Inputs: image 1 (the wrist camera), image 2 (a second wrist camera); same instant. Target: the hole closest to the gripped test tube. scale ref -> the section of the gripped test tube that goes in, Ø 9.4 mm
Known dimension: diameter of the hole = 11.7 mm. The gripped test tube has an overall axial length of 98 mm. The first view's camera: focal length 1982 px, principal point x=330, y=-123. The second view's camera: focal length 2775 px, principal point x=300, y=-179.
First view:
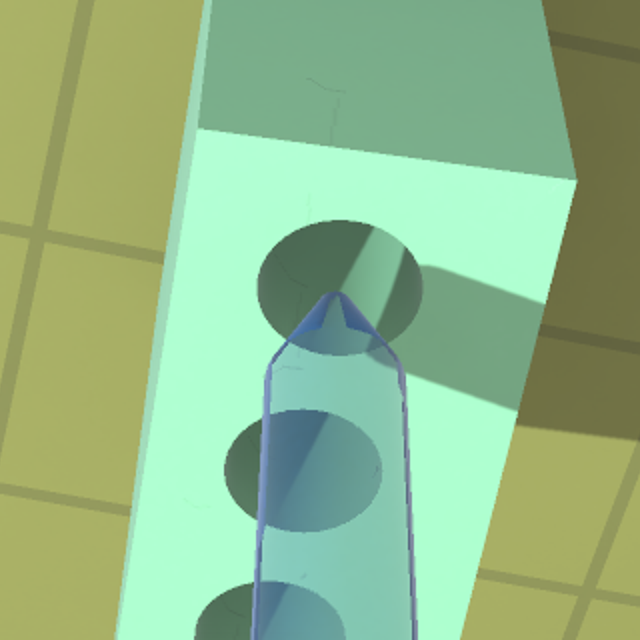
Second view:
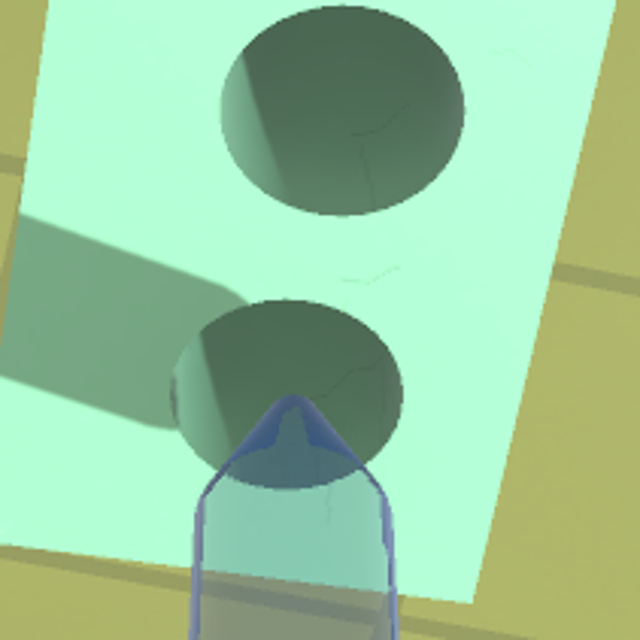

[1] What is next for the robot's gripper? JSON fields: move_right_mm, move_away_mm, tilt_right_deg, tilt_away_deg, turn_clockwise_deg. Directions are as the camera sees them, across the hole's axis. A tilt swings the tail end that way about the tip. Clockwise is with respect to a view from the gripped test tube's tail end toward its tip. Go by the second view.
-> {"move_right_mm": -0.3, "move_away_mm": 0.1, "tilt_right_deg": 0, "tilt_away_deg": 0, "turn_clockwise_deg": 0}
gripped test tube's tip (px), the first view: x=335, y=305
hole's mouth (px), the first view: x=339, y=289
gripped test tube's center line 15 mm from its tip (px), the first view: x=335, y=453
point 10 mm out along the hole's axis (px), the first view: x=340, y=382
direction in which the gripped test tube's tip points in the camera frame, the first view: [0.00, -0.43, 0.90]
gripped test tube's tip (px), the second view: x=293, y=414
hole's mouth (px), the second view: x=286, y=396
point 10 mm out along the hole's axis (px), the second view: x=286, y=526
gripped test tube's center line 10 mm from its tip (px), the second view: x=293, y=547
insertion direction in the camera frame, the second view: [0.00, -0.43, 0.90]
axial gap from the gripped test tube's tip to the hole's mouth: 1.6 mm
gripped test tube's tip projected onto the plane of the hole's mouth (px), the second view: x=293, y=394
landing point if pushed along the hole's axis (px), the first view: x=335, y=290

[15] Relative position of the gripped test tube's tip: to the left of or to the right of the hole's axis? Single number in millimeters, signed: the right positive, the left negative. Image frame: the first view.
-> -0.3
